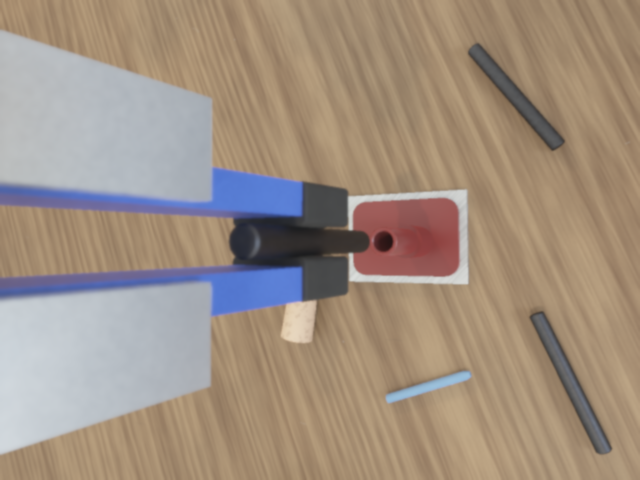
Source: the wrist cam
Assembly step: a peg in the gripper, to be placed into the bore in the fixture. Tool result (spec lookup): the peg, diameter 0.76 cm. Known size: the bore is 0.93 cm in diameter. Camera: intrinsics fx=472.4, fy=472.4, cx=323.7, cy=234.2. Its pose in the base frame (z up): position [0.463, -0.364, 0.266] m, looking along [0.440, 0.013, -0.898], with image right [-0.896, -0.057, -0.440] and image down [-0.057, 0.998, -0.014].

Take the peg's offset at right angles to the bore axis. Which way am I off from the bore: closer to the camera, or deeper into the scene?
Closer to the camera.
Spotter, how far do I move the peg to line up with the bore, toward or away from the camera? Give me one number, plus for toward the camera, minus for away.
-9 mm
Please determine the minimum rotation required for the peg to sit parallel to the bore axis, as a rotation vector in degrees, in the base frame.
[0, 2, 0]
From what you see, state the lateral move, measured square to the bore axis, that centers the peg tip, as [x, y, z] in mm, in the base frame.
[9.3, 0.5, 0.0]
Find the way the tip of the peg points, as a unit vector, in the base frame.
[0.03, 0.00, -1.00]
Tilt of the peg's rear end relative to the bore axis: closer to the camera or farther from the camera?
Closer
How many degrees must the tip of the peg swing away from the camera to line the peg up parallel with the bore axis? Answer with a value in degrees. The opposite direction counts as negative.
-2
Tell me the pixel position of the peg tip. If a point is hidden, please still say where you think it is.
[360, 241]
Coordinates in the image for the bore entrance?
[382, 241]
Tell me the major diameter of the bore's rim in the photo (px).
21 px
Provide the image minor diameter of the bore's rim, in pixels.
20 px
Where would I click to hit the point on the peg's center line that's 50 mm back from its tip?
[289, 241]
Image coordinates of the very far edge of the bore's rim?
[372, 241]
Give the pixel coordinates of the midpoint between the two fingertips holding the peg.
[311, 241]
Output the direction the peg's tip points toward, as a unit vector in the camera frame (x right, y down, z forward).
[0.41, 0.01, 0.91]
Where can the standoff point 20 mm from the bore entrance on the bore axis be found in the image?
[366, 241]
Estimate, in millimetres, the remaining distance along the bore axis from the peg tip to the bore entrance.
51 mm
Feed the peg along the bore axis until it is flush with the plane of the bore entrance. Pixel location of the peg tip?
[403, 241]
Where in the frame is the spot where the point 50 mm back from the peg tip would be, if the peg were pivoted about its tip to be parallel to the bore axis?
[283, 241]
